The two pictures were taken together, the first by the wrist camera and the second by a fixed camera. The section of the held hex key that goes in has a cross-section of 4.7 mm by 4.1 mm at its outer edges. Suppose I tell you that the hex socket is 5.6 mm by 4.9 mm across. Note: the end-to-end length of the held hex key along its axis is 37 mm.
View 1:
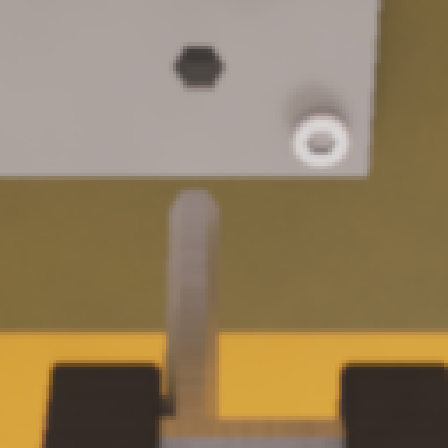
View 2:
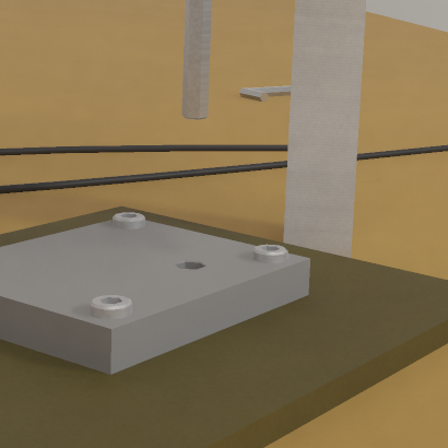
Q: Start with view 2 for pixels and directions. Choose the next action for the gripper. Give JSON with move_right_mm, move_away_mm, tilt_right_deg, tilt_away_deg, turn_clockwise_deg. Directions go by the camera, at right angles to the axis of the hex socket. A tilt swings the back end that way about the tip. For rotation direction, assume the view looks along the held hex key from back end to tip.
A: {"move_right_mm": 0.2, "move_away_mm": 0.2, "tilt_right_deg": 0, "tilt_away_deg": 0, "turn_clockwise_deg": 0}
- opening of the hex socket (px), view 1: (199, 67)
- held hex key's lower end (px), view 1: (194, 207)
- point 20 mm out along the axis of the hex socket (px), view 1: (197, 166)
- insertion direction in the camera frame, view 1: [0.01, -0.66, 0.75]
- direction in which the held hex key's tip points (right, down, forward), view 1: [0.01, -0.66, 0.75]
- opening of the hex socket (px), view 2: (190, 264)
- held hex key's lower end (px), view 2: (194, 117)
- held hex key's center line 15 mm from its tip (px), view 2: (197, 34)
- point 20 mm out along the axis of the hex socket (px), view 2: (194, 157)
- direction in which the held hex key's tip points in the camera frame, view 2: [-0.06, 0.98, 0.17]
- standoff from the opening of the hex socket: 27.3 mm
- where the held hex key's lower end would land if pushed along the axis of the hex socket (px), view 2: (189, 265)
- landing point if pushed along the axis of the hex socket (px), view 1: (196, 67)
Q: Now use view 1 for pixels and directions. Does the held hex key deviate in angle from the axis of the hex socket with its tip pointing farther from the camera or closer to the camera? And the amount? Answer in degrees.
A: 0°
